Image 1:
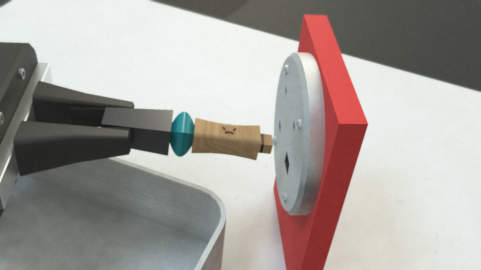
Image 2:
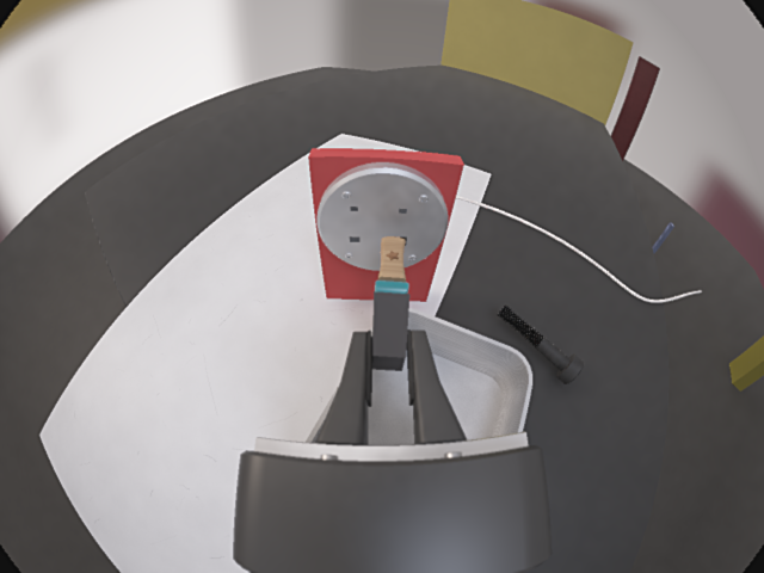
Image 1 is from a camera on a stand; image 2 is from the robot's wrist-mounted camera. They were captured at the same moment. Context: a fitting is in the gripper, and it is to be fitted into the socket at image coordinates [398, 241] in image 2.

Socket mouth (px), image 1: [286, 163]
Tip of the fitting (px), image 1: [271, 144]
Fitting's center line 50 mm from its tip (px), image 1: [159, 131]
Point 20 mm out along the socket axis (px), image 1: [243, 162]
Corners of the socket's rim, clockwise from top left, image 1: [286, 151], [289, 164], [287, 174], [284, 161]
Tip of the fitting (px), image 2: [392, 240]
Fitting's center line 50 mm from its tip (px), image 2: [390, 313]
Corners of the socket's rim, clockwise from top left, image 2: [392, 236], [406, 237], [405, 245], [391, 244]
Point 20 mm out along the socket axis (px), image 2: [400, 266]
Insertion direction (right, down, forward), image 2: [0.00, -0.78, 0.63]
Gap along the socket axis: 7.5 mm
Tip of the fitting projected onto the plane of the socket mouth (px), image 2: [392, 231]
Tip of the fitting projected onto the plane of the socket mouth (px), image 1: [287, 144]

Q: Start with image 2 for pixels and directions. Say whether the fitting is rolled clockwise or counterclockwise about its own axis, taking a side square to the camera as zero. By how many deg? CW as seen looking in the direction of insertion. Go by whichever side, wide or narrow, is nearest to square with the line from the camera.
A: Unclear from this view: somewhere between 22° clockwise and 8° counterclockwise. A closer look or another angle would help.

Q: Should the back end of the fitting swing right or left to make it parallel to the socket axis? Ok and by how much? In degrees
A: Right, 3°

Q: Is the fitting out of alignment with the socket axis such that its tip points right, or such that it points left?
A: Right

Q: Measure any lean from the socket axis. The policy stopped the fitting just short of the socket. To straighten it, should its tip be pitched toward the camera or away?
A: Its tip should be pitched toward the camera.

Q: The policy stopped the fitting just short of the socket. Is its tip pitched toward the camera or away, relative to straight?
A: Its tip is pitched away from the camera.

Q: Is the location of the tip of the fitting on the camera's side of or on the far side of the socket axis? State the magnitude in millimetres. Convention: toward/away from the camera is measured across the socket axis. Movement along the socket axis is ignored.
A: Camera's side, 7.8 mm

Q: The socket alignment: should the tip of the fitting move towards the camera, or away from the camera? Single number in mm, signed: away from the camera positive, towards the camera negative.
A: 7.8
